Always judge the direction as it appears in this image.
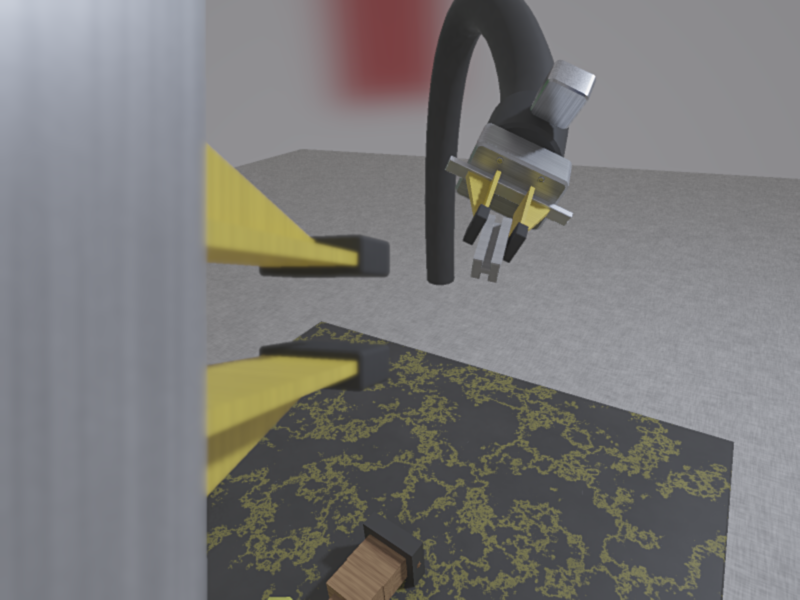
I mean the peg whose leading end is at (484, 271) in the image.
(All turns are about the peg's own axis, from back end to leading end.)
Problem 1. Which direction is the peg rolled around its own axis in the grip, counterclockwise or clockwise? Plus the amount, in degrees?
16.1° counterclockwise

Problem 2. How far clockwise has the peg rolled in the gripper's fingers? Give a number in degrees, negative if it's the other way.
-16.1
